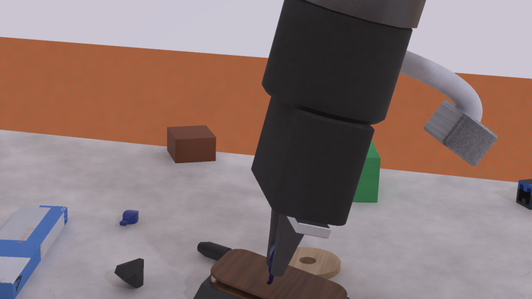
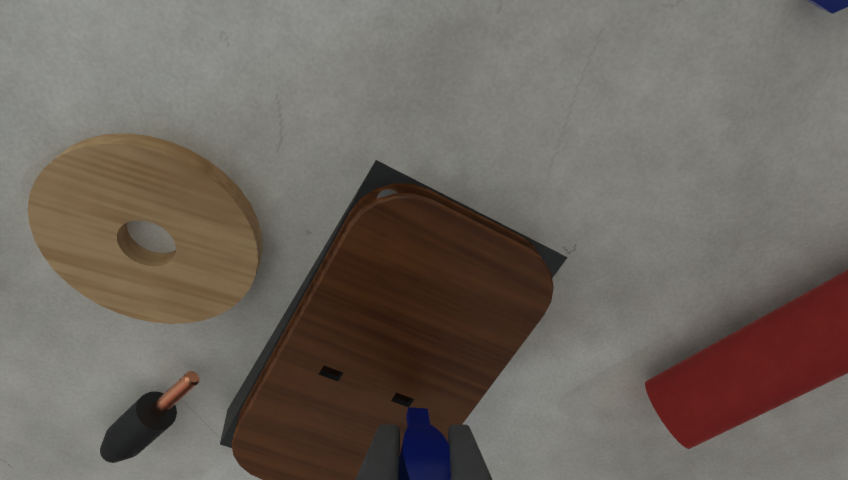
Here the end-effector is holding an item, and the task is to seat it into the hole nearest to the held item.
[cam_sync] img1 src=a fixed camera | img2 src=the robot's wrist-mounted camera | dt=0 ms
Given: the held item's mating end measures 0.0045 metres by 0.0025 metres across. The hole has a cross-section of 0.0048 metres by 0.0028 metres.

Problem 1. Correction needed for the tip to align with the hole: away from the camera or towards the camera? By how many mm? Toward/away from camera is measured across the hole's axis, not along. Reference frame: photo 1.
Away, 3.0 mm
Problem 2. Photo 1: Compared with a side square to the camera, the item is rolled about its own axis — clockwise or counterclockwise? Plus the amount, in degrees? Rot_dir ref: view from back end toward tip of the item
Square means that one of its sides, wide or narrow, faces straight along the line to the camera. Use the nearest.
Hard to tell from this view: somewhere between 20° clockwise and 43° counterclockwise. A closer look or another angle would help.
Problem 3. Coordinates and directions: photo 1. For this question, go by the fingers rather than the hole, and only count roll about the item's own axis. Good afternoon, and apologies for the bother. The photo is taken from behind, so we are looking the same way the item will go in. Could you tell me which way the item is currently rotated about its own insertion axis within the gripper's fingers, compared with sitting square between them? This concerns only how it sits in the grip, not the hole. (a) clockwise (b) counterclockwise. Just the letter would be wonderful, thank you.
a
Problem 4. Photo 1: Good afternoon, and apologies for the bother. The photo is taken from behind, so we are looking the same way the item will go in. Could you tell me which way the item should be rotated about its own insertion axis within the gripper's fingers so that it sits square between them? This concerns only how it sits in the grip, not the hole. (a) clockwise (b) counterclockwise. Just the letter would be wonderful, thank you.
b
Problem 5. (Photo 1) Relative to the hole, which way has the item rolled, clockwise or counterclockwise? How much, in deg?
Counterclockwise, 20°
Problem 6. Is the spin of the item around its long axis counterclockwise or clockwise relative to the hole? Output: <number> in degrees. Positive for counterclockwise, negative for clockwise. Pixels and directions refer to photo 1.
20
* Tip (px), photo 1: [270, 280]
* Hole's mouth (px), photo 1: [269, 282]
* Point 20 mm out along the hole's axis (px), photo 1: [276, 254]
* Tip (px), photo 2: [416, 411]
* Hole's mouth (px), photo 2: [402, 400]
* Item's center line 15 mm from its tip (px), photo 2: [423, 464]
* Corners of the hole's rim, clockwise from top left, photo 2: [396, 392], [414, 399], [408, 407], [390, 400]
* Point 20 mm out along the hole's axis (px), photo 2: [409, 469]
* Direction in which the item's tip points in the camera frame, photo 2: [-0.10, -0.44, 0.89]
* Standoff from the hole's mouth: 3.6 mm
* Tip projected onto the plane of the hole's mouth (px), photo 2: [415, 400]
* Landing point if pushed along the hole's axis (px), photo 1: [269, 285]
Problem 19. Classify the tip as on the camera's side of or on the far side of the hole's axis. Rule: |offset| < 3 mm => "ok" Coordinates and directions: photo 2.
ok
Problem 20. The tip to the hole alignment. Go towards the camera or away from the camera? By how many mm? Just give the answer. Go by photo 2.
Towards, 0.8 mm
